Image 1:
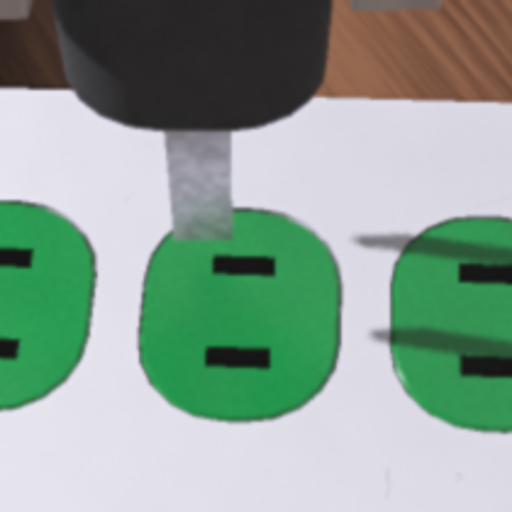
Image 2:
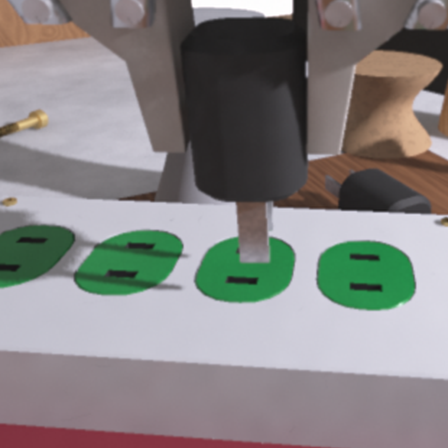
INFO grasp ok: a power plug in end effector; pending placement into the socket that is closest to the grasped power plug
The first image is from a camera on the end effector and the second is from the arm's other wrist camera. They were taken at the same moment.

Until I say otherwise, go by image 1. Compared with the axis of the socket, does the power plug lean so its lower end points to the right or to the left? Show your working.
Lower end at [203, 190]
20 mm back along its center line: [195, 21]
If it were straight, that would be at [189, 30]
The difference has a component of 6.8 px to the right
At about 11.13 px/mm, that's 6.8 / 11.13 = 0.6 mm
Its tail end leans asin(0.6 / 20) = 2° that way, so its lower end points to the left
=> Left
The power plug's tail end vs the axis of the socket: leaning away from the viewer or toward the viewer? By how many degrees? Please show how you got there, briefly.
Lower end at [203, 190]
20 mm back along its center line: [195, 21]
If it were straight, that would be at [189, 30]
The difference has a component of 8.5 px away from the viewer
At about 8.45 px/mm, that's 8.5 / 8.45 = 1.0 mm
Its tail end leans asin(1.0 / 20) = 3° that way, so its lower end points toward the viewer
=> Away, 3°
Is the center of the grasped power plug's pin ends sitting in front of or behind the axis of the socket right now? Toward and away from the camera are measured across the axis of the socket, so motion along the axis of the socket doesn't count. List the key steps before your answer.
Image 1: lower end at [203, 190], socket at [240, 310]
Image 2: lower end at [257, 244], socket at [246, 265]
Let g be the gap along the axis, d the offset away from image 1's camera, and s the offset to the right in image 1
s ≈ -3.3 mm
In image 1 it looks 12.8 mm out along the axis: 0.57 g + 0.82 d + 0.02 s = 12.8
In image 2 it looks 4.4 mm out along the axis: 0.83 g - 0.55 d + 0.04 s = 4.4
Solving: g = 10.9 mm, d = 8.1 mm
=> Behind
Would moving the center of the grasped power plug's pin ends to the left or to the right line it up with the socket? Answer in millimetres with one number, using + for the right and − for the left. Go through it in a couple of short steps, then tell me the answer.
Lower end at [203, 190], socket at [240, 310]
Gap along the axis ≈ 10.8 mm
Pushed straight in, it lands at [209, 255]
Its miss has a component of 27.8 px to the left
Scale that way ≈ 8.35 px/mm
Offset = 27.8 / 8.35 = 3.3 mm
=> +3.3
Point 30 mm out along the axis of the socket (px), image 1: [232, 106]
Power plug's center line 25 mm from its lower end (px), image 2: [251, 145]
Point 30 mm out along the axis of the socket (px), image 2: [243, 154]
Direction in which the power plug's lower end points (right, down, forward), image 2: [0.02, 0.92, 0.39]
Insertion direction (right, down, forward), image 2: [-0.01, 0.94, 0.35]
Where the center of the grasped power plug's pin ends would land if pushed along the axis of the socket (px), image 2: [258, 284]
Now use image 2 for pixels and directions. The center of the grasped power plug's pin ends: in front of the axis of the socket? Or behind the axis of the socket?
In front
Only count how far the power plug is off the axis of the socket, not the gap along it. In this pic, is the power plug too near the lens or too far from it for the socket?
Too near
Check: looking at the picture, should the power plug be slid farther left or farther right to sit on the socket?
Farther left
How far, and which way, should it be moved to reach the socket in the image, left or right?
2.8 mm left
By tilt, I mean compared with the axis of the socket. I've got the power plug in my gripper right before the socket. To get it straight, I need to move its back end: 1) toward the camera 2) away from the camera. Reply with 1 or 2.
2
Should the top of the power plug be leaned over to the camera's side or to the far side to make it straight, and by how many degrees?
To the far side, 3 degrees.
